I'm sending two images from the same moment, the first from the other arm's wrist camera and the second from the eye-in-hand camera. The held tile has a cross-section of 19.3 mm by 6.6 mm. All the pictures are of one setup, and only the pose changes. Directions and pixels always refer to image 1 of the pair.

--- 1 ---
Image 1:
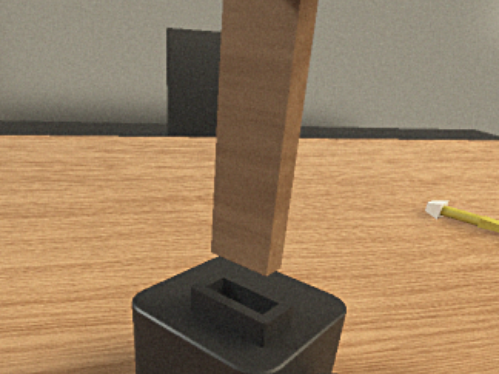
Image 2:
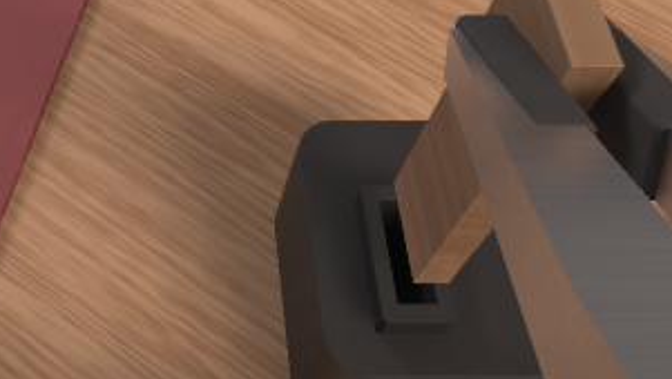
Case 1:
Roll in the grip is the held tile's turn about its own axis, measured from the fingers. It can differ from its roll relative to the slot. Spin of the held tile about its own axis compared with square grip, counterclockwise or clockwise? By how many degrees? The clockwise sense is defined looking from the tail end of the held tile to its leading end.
0.0°

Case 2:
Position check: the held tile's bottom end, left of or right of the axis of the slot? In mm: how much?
0.0 mm

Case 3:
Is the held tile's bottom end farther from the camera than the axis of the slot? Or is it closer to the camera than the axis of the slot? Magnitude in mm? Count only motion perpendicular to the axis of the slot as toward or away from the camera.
0.0 mm
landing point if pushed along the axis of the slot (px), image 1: [241, 294]
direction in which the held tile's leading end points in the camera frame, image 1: [-0.07, 0.86, 0.51]

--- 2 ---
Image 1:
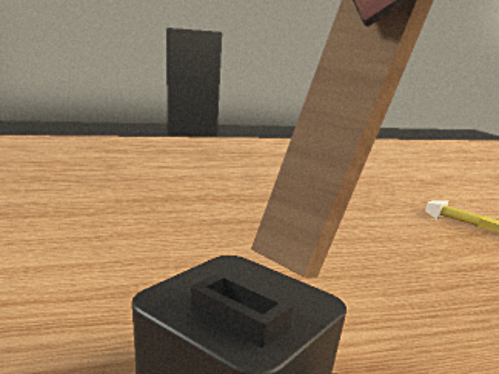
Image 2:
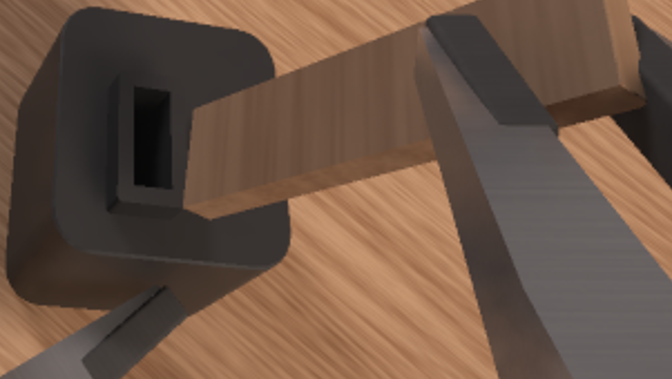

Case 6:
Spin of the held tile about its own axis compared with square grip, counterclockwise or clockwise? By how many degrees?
11.0° clockwise

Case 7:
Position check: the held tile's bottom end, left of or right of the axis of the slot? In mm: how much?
10.4 mm right
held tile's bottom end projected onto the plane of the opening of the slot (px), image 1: [277, 299]
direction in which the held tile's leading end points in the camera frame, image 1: [-0.33, 0.90, 0.28]
